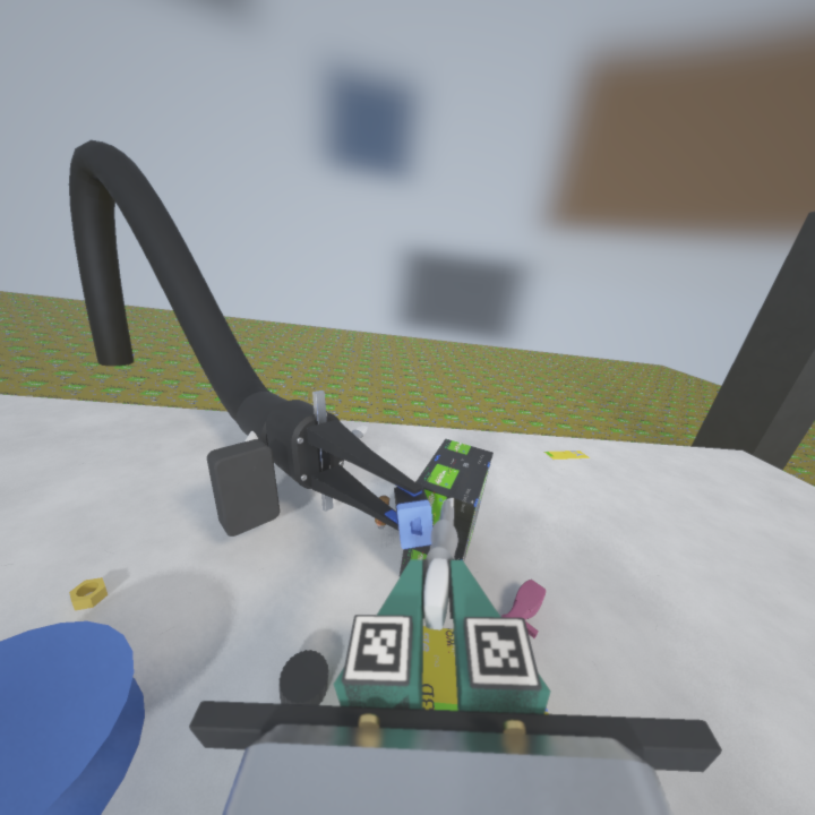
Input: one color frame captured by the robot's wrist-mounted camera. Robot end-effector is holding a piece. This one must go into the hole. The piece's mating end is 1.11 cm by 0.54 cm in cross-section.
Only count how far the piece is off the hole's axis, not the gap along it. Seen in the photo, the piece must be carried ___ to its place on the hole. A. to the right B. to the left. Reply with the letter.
B

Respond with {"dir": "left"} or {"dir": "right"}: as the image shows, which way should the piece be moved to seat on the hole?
{"dir": "left"}

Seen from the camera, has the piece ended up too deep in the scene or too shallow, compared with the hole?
Too shallow

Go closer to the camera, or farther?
Farther.

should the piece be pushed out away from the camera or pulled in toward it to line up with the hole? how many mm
pushed out away from the camera, 11 mm

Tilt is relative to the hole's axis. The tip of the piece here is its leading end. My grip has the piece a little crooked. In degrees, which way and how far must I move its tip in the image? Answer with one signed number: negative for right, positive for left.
16°

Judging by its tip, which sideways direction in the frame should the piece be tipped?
Left

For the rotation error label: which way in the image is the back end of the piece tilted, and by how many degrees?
Left, 16°
